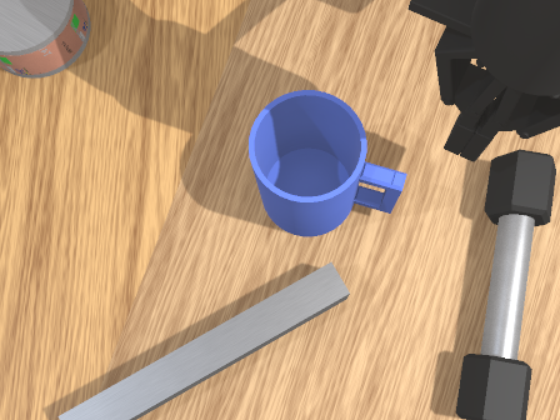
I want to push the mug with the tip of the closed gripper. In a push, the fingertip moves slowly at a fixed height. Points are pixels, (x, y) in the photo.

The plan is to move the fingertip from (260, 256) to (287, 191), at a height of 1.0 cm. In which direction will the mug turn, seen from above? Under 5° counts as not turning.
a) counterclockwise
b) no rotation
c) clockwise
c
